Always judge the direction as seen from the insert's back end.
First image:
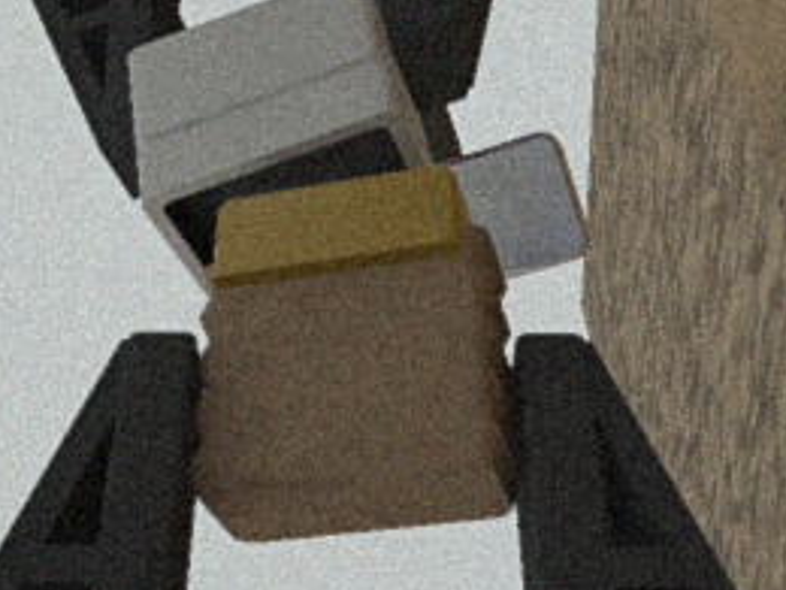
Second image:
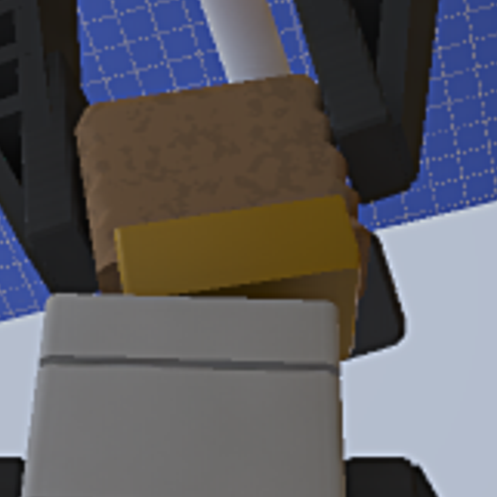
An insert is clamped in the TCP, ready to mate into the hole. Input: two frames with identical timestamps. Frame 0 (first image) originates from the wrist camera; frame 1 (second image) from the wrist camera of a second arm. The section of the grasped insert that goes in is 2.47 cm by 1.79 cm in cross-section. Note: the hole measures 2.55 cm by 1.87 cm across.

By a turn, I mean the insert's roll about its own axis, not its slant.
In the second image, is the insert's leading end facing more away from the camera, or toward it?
toward

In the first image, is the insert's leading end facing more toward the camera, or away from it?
away

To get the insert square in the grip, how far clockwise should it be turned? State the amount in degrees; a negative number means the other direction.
16

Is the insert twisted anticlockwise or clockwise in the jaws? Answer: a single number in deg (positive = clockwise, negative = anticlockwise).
-16
